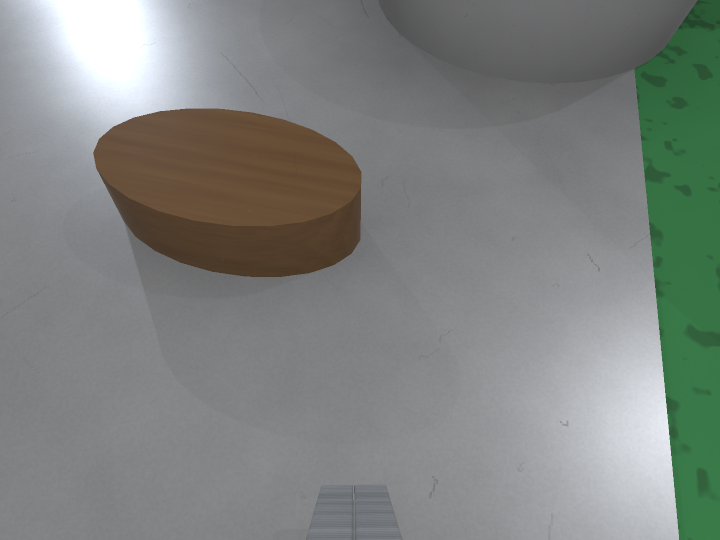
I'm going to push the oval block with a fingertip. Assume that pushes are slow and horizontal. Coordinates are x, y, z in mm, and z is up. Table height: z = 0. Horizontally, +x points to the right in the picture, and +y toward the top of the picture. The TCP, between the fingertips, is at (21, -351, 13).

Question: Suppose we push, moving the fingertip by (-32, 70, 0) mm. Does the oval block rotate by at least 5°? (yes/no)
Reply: no

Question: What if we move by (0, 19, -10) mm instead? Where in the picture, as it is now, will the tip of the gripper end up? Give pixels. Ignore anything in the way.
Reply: (354, 416)

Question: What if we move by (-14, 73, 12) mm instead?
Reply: (298, 174)

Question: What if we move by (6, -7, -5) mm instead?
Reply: (387, 535)

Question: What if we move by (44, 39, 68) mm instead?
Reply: (684, 61)
